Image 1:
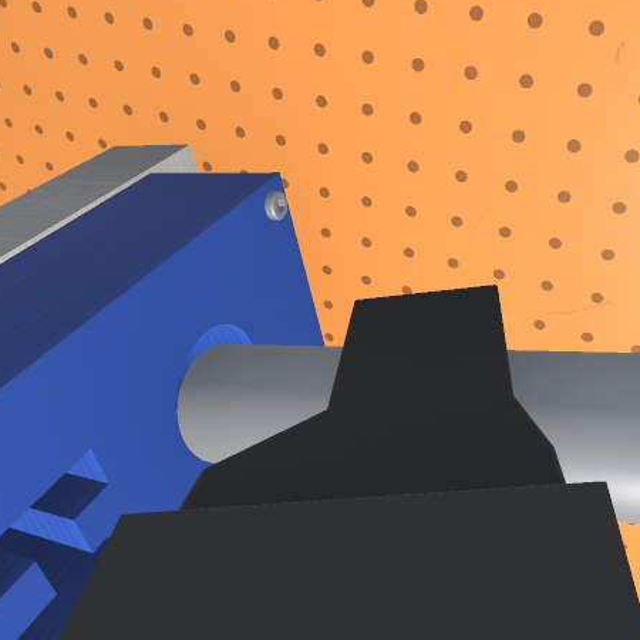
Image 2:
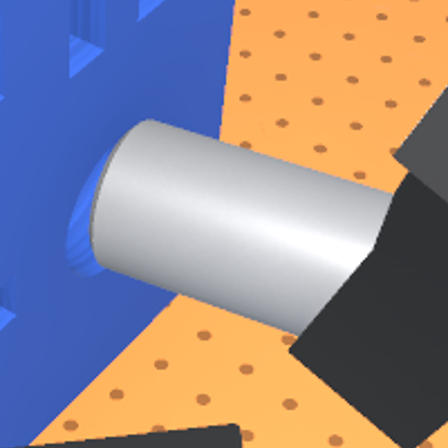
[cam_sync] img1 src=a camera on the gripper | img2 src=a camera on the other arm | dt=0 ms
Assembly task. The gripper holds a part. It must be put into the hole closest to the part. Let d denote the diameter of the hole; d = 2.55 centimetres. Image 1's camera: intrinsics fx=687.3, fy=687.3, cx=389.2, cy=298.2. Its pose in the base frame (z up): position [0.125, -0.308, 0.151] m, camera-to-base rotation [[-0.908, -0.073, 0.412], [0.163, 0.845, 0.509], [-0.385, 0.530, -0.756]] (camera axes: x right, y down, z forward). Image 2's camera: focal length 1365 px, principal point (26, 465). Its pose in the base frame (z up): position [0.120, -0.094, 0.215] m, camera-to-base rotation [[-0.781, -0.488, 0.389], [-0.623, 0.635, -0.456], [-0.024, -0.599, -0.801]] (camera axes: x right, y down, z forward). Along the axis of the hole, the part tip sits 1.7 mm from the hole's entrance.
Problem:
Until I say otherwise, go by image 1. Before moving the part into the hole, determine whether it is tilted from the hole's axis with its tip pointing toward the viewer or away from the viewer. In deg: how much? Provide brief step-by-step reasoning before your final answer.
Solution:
Tip at (218, 402)
50 mm back along its center line: (442, 420)
If it were straight, that would be at (455, 442)
The difference has a component of 12.6 px toward the viewer
At about 1.89 px/mm, that's 12.6 / 1.89 = 6.7 mm
Its back end leans asin(6.7 / 50) = 8° that way, so its tip points away from the viewer
Answer: 8 degrees away
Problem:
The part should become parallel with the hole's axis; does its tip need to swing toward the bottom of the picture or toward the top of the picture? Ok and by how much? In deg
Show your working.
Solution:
Tip at (218, 402)
50 mm back along its center line: (442, 420)
If it were straight, that would be at (455, 442)
The difference has a component of 19.1 px toward the top of the picture
At about 6.12 px/mm, that's 19.1 / 6.12 = 3.1 mm
Its back end leans asin(3.1 / 50) = 4° that way, so its tip points toward the bottom of the picture
Answer: 4 degrees up
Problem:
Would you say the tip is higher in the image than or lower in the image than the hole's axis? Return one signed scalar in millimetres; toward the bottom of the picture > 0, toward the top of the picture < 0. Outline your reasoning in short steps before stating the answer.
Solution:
Tip at (218, 402), hole at (221, 386)
Gap along the axis ≈ 1.7 mm
Pushed straight in, it lands at (211, 401)
Its miss has a component of 16.6 px toward the bottom of the picture
Scale that way ≈ 5.02 px/mm
Offset = 16.6 / 5.02 = 3.3 mm
Answer: 3.3
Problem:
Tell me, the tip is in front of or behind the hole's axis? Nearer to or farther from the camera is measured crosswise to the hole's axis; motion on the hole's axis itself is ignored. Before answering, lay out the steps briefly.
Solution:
Image 1: tip at (218, 402), hole at (221, 386)
Image 2: tip at (121, 192), hole at (115, 203)
Let g be the gap along the axis, d the offset away from image 1's camera, and s the offset downward in image 1
s ≈ 3.3 mm
In image 1 it looks 0.0 mm out along the axis: 0.8 g + 0.6 d - 0.01 s = 0.0
In image 2 it looks -2.0 mm across the axis (down is positive): 1.0 d + 0.05 s = -2.0
Solving: g = 1.7 mm, d = -2.2 mm
Answer: In front
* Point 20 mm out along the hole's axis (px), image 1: (305, 399)
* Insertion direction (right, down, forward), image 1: [-0.91, -0.07, 0.41]
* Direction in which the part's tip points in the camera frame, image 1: [-0.86, 0.02, 0.52]
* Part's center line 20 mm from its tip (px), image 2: (240, 231)
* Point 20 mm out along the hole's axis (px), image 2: (221, 258)
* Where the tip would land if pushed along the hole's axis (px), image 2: (112, 187)
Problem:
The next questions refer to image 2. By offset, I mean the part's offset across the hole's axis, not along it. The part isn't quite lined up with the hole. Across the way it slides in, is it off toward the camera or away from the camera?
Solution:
toward
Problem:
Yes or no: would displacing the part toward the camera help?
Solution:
No
